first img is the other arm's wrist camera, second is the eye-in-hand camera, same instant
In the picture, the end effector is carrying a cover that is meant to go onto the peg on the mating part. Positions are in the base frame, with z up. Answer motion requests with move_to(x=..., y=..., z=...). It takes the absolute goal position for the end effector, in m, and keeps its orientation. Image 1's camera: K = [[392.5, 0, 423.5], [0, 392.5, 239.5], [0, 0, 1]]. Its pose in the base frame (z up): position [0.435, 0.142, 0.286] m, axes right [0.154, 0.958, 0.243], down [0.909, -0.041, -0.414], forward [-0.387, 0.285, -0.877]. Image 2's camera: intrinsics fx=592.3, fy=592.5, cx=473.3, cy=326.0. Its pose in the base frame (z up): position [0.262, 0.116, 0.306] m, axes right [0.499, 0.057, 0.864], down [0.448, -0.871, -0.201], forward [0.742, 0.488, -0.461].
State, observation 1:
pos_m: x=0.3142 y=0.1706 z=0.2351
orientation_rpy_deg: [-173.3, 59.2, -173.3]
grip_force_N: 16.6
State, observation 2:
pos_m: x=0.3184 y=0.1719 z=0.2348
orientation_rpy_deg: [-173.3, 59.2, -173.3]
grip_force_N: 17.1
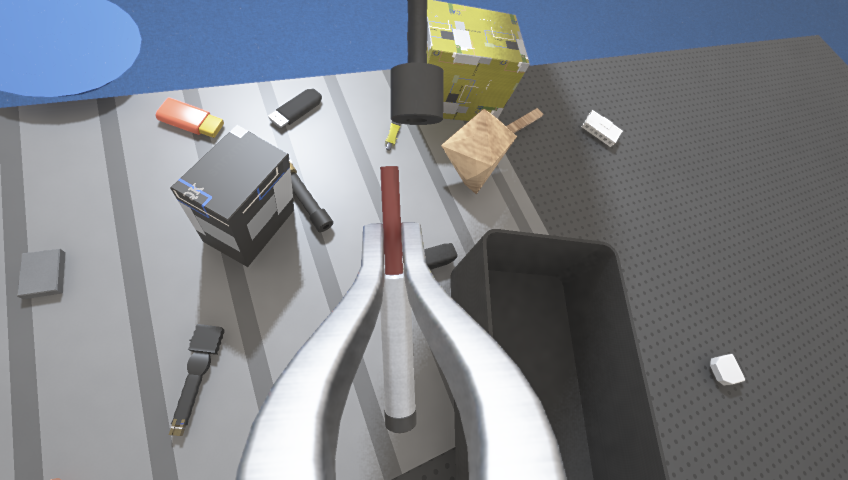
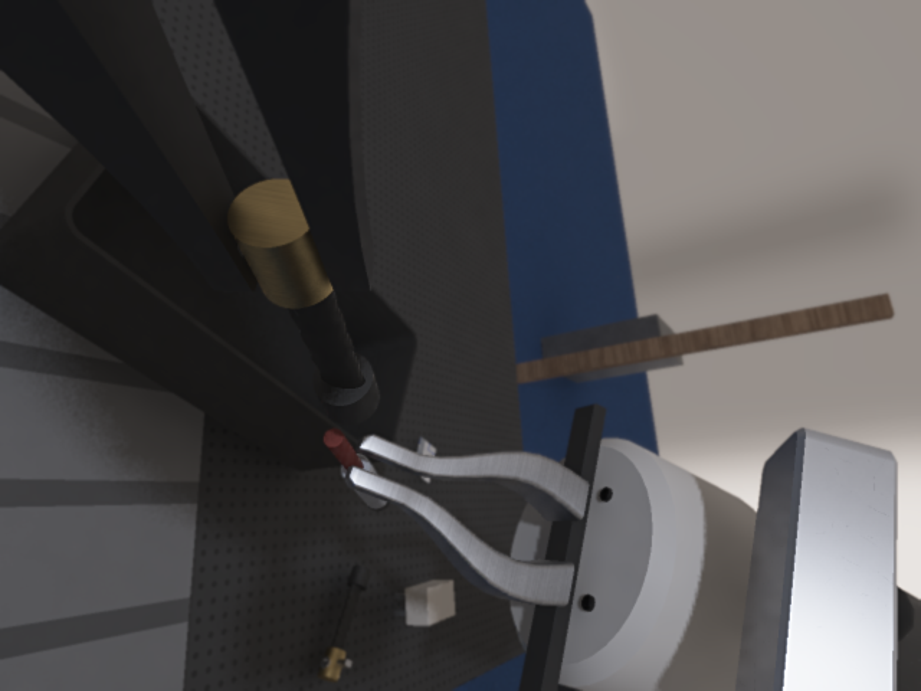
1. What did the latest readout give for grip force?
17.1 N

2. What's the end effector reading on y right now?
0.1719

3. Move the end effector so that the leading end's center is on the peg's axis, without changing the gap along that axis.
move_to(x=0.3155, y=0.1652, z=0.2293)
